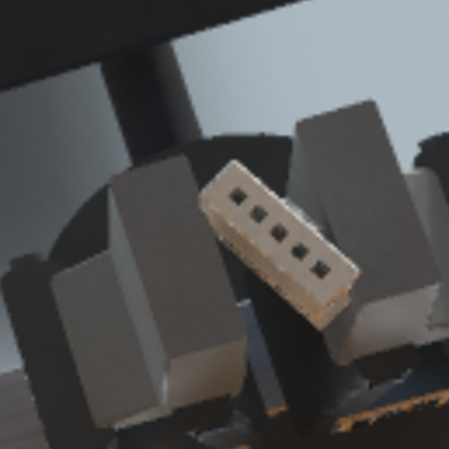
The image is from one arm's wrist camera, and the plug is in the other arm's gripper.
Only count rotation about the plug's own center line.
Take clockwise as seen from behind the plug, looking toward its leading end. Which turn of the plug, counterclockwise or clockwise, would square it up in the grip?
Counterclockwise
